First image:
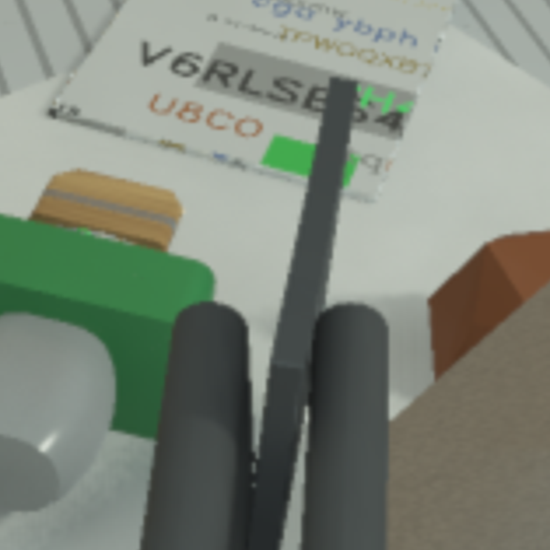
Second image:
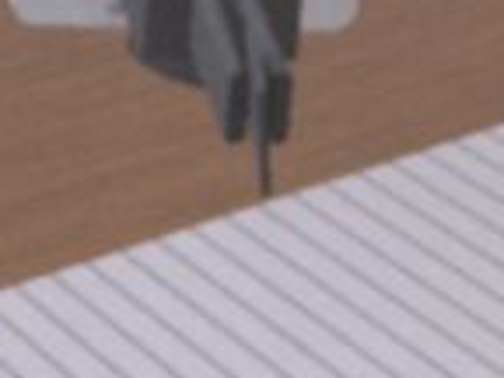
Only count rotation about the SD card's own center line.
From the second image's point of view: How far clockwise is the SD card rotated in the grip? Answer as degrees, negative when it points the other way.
-7

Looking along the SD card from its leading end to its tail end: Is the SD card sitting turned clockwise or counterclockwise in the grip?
counterclockwise
